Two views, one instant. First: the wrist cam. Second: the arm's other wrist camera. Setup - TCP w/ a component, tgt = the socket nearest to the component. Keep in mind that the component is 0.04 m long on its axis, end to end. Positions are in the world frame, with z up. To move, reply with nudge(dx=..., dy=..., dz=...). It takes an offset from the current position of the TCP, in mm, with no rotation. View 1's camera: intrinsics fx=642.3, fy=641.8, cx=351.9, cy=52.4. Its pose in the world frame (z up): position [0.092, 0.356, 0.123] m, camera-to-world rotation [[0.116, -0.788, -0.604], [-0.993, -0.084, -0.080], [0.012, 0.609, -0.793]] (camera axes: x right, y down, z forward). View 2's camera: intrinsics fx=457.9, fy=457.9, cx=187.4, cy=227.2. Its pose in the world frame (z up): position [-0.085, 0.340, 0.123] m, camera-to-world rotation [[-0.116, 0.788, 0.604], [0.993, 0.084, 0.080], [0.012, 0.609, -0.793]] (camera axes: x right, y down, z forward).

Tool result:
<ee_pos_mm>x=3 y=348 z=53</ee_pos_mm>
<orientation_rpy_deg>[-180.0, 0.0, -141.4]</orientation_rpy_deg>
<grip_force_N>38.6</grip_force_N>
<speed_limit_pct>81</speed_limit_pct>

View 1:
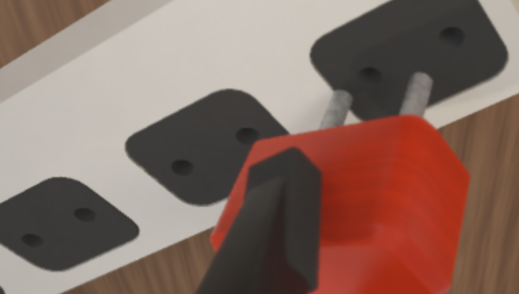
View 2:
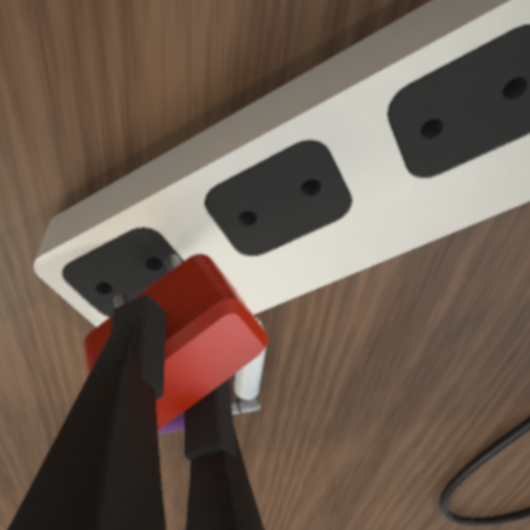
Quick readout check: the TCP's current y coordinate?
348 mm

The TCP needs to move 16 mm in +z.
nudge(dx=0, dy=0, dz=16)
